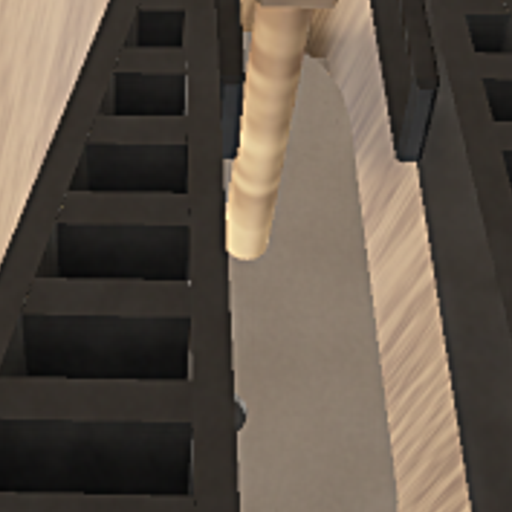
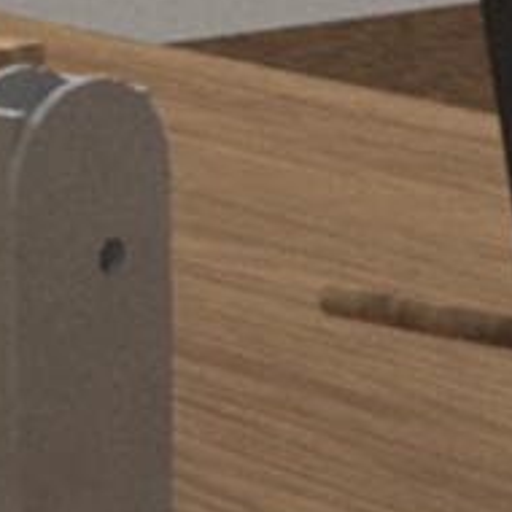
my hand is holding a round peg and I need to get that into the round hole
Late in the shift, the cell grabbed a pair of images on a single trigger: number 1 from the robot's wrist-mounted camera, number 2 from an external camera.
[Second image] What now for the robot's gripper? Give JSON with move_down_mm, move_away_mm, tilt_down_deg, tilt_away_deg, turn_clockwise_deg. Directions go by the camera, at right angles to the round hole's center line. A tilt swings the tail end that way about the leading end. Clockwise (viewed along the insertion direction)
{"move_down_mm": -0.1, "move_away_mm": 0.2, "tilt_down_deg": 0, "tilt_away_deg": 2, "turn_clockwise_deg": 0}

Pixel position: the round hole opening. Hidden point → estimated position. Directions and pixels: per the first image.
[224, 411]

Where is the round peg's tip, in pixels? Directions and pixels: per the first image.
[245, 239]

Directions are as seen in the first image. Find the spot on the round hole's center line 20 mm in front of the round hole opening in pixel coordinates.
[232, 334]

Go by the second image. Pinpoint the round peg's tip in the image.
[328, 298]

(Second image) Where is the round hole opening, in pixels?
[112, 256]

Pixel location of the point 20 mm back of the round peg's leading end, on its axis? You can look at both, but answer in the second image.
[442, 319]

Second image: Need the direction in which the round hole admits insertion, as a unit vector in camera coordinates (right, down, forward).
[-0.75, -0.22, 0.63]

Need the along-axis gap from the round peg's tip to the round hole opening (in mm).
40.4

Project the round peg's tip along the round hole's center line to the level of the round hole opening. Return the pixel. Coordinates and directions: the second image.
[111, 257]

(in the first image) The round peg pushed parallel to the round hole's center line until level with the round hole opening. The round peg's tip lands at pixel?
[226, 411]

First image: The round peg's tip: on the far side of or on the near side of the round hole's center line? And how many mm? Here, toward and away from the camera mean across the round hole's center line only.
0.1 mm to the far side
